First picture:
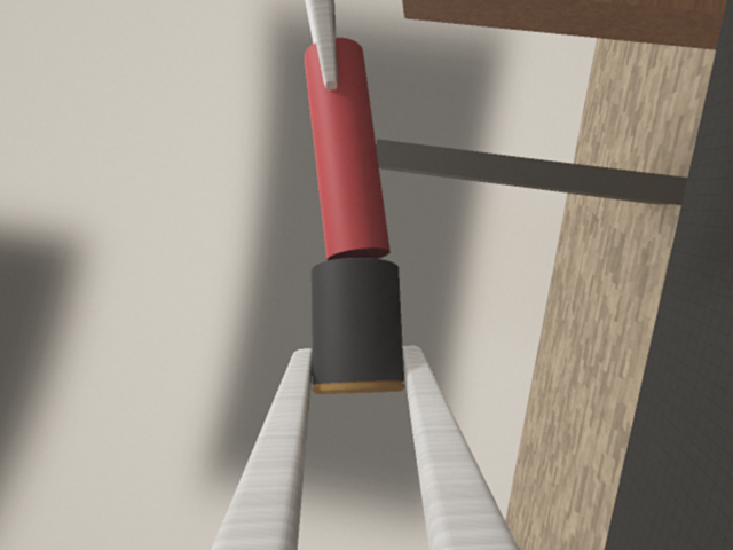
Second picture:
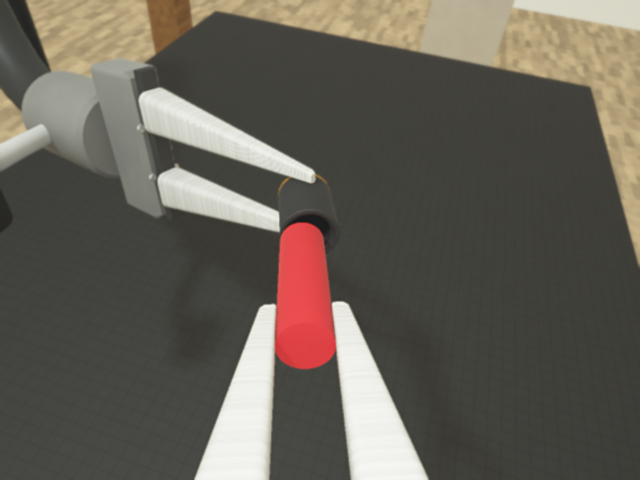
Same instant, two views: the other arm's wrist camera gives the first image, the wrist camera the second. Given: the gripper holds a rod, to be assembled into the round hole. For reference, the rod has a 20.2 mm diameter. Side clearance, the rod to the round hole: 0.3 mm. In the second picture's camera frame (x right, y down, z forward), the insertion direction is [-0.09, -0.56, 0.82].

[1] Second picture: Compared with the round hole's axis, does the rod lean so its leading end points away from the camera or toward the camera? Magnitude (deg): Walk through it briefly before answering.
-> If it were straight, the rod would be seen about 35° from end-on
It's seen about 30° from end-on
Its rear end leans 35 - 30 = 5° toward the camera, so its leading end points away from the camera
Final answer: away, 5°
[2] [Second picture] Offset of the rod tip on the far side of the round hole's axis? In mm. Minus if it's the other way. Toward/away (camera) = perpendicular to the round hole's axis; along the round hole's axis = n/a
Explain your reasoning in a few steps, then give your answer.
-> The second picture: leading end at (302, 242), round hole at (309, 235)
The first picture: leading end at (358, 255), round hole at (355, 268)
Let g be the gap along the axis, d the offset away from the second picture's camera, and s the offset to the right in the second picture
s ≈ -4.0 mm
In the second picture it looks 2.6 mm out along the axis: 0.56 g + 0.83 d + 0.01 s = 2.6
In the first picture it looks 4.0 mm out along the axis: 0.97 g - 0.02 d - 0.24 s = 4.0
Solving: g = 3.2 mm, d = 1.1 mm
Final answer: +1.1
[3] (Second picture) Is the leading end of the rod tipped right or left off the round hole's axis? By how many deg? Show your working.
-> Leading end at (302, 242)
50 mm back along its center line: (304, 308)
If it were straight, that would be at (310, 317)
The difference has a component of 4.9 px left
At about 2.68 px/mm, that's 4.9 / 2.68 = 1.8 mm
Its rear end leans asin(1.8 / 50) = 2° that way, so its leading end points right
Final answer: right, 2°
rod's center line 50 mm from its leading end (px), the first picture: (340, 110)
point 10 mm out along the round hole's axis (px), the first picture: (354, 238)
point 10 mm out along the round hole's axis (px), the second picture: (311, 247)
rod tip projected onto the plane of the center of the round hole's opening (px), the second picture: (301, 238)
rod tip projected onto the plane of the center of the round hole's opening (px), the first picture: (359, 265)
